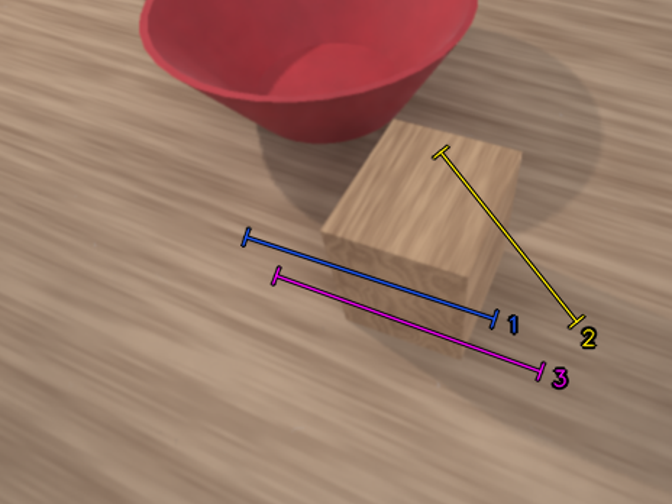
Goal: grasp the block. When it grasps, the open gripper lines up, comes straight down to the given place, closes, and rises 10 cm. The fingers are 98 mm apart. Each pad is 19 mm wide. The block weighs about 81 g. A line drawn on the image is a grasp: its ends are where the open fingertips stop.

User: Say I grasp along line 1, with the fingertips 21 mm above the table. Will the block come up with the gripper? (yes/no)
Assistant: yes
